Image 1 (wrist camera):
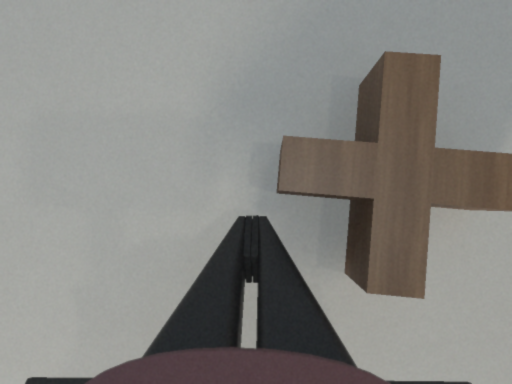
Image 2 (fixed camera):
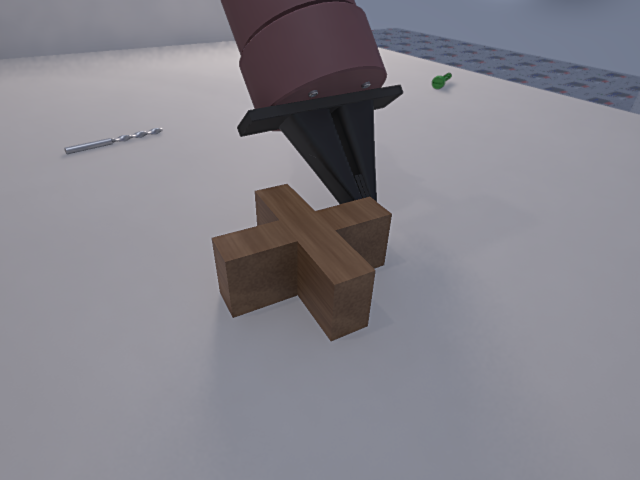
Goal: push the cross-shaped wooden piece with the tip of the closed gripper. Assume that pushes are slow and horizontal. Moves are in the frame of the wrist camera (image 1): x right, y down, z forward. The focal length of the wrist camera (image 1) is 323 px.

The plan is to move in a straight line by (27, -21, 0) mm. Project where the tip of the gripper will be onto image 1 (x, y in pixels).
(322, 174)

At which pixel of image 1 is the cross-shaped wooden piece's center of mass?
(387, 177)

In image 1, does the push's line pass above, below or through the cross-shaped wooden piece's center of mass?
Above it

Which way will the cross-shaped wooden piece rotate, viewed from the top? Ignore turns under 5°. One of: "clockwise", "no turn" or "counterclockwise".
clockwise

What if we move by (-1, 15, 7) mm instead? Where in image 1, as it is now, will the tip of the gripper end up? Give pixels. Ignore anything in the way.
(250, 264)

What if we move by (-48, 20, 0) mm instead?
(128, 279)

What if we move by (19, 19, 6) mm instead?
(299, 274)
